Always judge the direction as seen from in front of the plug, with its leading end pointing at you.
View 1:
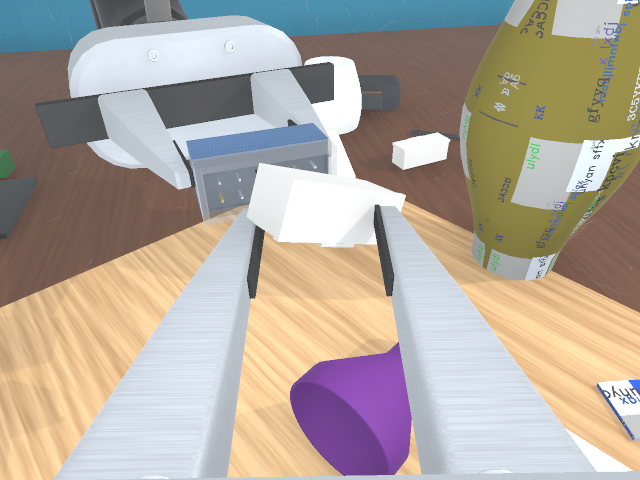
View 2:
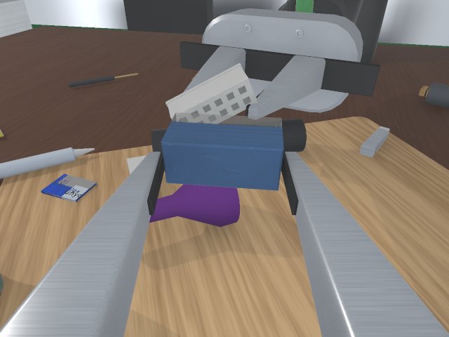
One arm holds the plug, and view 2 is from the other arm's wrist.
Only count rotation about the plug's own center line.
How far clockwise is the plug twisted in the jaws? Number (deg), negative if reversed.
-21
